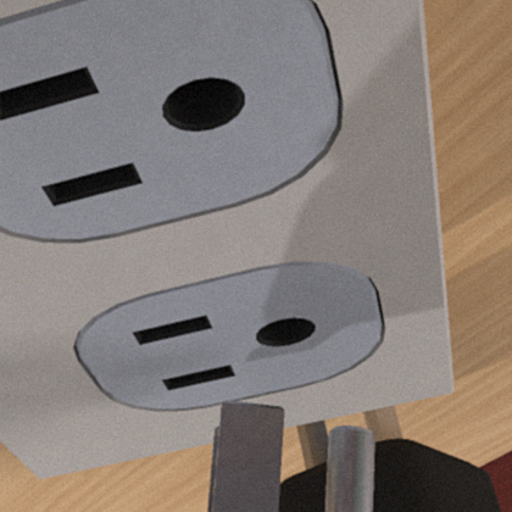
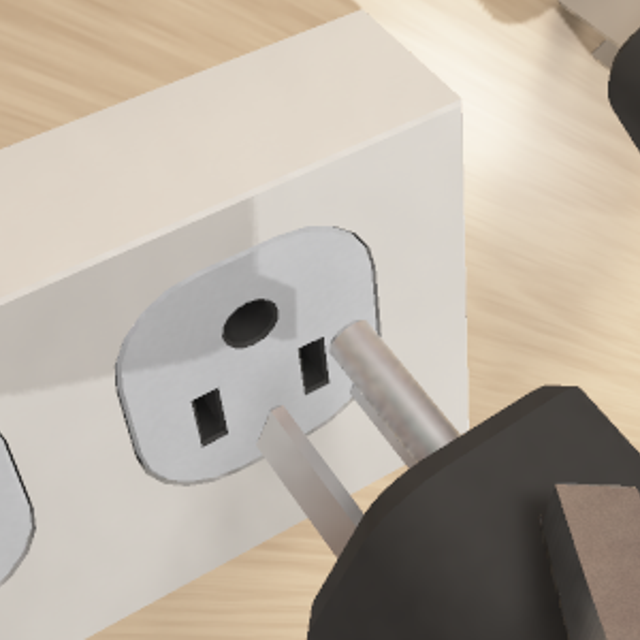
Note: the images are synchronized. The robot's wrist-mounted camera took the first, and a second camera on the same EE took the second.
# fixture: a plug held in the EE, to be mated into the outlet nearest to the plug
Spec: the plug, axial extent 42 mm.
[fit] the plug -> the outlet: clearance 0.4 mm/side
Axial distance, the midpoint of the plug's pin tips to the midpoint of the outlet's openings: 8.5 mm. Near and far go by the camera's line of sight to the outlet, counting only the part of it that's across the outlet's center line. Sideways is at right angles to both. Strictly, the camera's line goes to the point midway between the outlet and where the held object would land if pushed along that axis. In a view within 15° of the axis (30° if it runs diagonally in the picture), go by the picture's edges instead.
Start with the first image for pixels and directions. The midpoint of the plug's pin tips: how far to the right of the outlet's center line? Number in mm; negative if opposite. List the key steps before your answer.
Tip at (296, 423), outlet at (232, 344)
Gap along the axis ≈ 8.5 mm
Pushed straight in, it lands at (280, 352)
Its miss has a component of 46.0 px to the right
Scale that way ≈ 9.22 px/mm
Offset = 46.0 / 9.22 = 5.0 mm
Answer: 5.0

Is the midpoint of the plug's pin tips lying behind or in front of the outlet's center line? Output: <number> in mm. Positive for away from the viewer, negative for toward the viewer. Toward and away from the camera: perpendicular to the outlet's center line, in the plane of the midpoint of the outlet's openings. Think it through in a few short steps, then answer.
The first image: tip at (296, 423), outlet at (232, 344)
The second image: tip at (329, 367), outlet at (257, 361)
Let g be the gap along the axis, d the offset away from the first image's camera, and s the offset to the right in the first image
s ≈ 5.0 mm
In the first image it looks 9.3 mm out along the axis: 0.9 g + 0.44 d - 0.01 s = 9.3
In the second image it looks 5.5 mm across the axis (right is positive): 0.94 d + 0.34 s = 5.5
Solving: g = 8.4 mm, d = 4.0 mm
Answer: 4.0

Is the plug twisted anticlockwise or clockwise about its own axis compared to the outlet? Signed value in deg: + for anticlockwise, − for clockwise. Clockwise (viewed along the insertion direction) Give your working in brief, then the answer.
Across its tip, its midline runs from (218, 414) to (374, 432)
Matched to the outlet, that would run from (220, 418) to (375, 428)
So it's rolled about 15° clockwise
Answer: -15

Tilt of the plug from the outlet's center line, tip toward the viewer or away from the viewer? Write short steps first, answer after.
If it were straight, the plug would be seen about 68° from end-on
It's seen about 77° from end-on
Its back end leans 77 - 68 = 9° away from the viewer, so its tip points toward the viewer
Answer: Toward

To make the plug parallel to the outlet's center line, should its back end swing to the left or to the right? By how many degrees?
Right, 15 deg

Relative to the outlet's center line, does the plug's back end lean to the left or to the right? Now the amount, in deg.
Left, 15 deg

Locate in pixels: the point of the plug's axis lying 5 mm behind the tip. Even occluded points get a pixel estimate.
(293, 470)

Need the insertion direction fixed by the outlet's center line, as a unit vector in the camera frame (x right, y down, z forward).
[-0.09, -0.83, 0.56]

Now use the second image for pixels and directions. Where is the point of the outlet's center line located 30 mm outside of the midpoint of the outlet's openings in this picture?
(408, 587)

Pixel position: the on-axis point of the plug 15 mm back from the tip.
(424, 489)

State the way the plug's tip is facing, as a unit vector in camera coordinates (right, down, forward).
[-0.59, -0.64, 0.48]

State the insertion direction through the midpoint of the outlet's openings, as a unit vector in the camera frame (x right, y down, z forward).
[-0.48, -0.50, 0.72]

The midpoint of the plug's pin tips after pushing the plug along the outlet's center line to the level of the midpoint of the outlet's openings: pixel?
(290, 313)

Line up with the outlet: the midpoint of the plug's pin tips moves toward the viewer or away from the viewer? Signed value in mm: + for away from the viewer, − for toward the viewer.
3.2

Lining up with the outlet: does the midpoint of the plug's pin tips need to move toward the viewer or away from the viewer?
Away
